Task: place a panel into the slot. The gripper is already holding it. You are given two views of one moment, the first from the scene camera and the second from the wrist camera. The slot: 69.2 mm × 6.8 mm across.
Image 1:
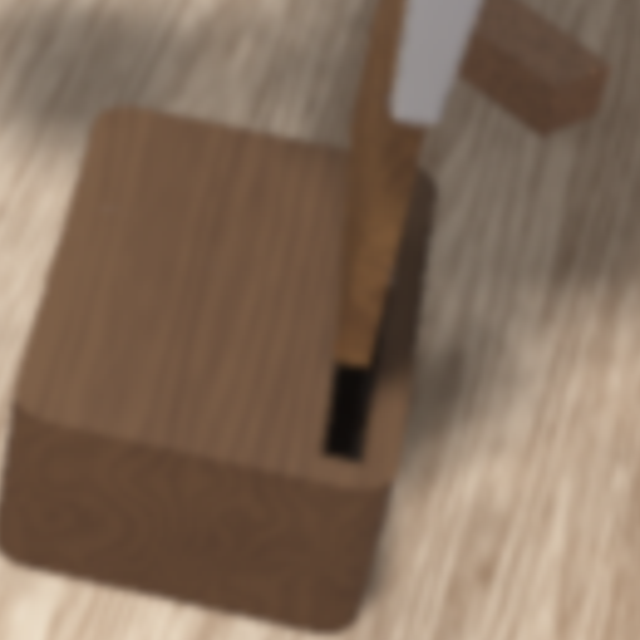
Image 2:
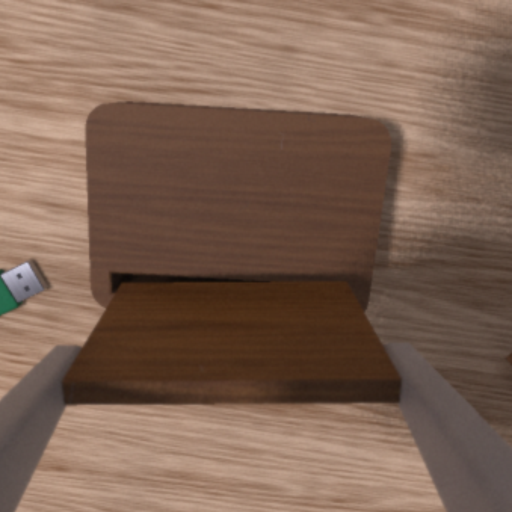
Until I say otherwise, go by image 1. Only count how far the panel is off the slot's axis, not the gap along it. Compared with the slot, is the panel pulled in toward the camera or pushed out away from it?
Pushed out
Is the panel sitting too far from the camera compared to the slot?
Yes
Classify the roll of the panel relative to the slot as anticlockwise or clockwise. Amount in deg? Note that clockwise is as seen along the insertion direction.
4° anticlockwise
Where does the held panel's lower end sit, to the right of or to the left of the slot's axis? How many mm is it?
4 mm left
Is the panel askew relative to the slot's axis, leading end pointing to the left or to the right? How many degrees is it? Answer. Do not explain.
0°
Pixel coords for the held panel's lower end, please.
(358, 236)
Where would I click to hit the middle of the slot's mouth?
(363, 325)
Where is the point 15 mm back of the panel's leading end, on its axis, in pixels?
(375, 165)
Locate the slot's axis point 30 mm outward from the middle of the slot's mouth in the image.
(397, 187)
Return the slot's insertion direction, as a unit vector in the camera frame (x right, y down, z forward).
[-0.07, 0.77, 0.63]
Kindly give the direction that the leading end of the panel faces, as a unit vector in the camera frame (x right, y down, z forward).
[-0.07, 0.77, 0.63]
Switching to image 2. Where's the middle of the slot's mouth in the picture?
(217, 289)
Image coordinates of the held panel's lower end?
(234, 290)
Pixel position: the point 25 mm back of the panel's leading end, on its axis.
(233, 317)
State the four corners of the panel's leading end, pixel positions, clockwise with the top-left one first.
(121, 283), (346, 281), (345, 298), (123, 299)
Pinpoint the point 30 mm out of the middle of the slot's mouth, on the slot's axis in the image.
(213, 319)
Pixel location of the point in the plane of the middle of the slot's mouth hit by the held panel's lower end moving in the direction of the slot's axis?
(234, 277)
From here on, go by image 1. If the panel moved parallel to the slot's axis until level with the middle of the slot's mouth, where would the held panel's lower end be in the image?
(343, 301)
